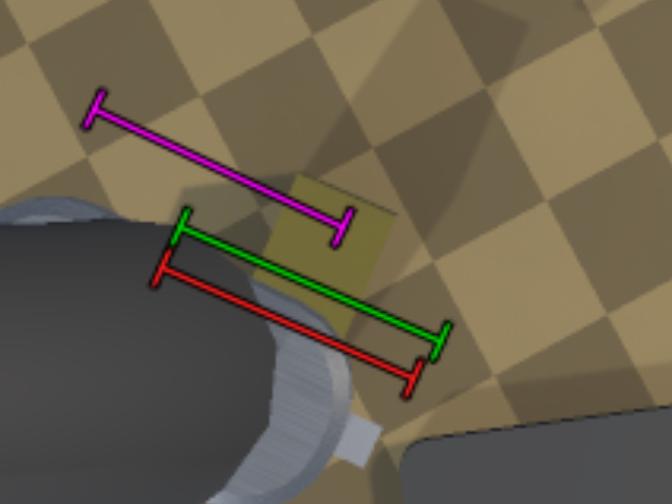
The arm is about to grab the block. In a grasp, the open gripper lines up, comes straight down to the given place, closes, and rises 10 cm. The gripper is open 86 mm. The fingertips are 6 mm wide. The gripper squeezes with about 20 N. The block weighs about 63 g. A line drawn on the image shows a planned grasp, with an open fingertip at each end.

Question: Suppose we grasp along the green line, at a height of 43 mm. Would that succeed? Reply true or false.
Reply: false
